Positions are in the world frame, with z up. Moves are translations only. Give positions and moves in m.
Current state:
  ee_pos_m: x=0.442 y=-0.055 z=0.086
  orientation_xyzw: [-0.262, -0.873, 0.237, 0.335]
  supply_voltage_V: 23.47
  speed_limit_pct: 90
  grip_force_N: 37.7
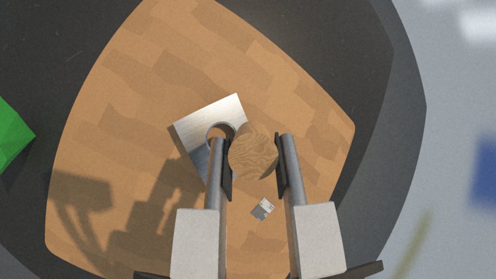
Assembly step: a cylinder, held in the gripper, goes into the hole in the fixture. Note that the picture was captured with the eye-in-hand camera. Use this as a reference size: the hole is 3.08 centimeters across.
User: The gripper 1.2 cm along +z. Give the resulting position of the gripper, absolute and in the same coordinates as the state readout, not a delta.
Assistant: x=0.442 y=-0.055 z=0.098
